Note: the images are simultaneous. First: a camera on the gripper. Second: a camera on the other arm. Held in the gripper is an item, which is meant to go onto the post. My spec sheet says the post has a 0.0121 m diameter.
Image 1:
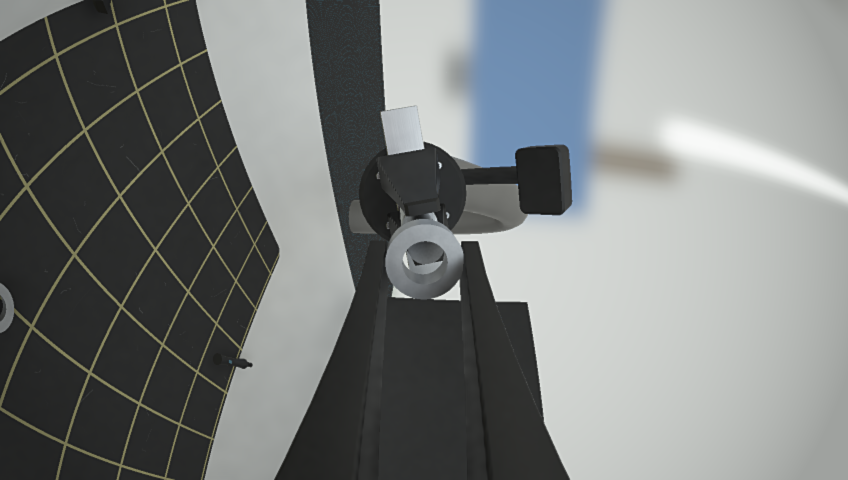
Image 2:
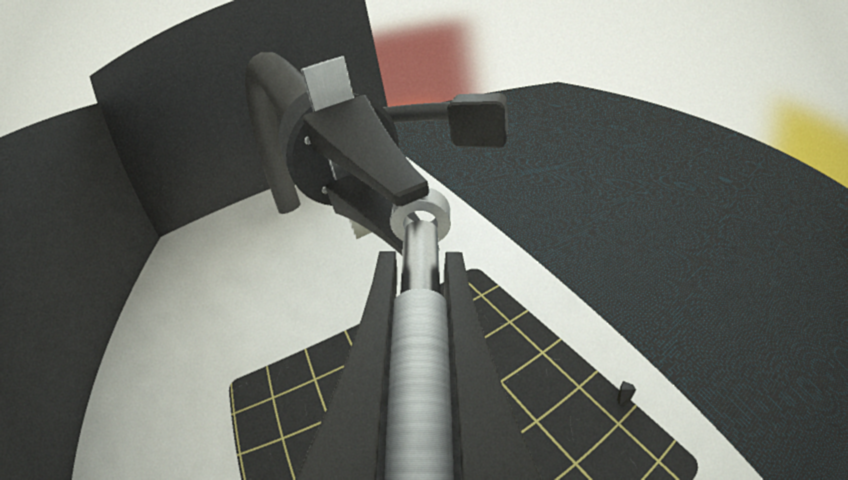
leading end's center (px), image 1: (423, 254)
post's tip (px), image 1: (426, 246)
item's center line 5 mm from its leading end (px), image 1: (424, 259)
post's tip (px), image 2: (420, 233)
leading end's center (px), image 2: (420, 224)
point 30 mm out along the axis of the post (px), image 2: (421, 185)
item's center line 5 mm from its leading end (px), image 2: (421, 216)
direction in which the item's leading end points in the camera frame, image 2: [-0.04, 0.68, -0.73]
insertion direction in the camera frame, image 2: [0.00, 0.69, -0.72]
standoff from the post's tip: 6.3 mm
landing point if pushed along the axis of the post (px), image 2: (420, 236)
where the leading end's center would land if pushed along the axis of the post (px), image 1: (421, 248)
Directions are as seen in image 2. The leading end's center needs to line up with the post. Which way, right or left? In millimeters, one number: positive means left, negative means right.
-0.2
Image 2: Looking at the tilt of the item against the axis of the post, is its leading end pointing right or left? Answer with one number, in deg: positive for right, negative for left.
-2
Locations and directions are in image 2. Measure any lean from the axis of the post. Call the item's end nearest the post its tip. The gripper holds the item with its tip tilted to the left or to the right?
The tip is tilted to the left.
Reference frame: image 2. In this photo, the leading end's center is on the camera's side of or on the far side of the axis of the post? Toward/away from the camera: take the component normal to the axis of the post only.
far side
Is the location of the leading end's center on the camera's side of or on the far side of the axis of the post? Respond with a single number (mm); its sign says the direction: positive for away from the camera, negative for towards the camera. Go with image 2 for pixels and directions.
1.6
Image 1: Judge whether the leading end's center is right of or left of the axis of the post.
left
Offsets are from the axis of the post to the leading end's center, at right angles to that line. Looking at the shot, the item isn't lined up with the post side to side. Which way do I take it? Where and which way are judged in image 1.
Right
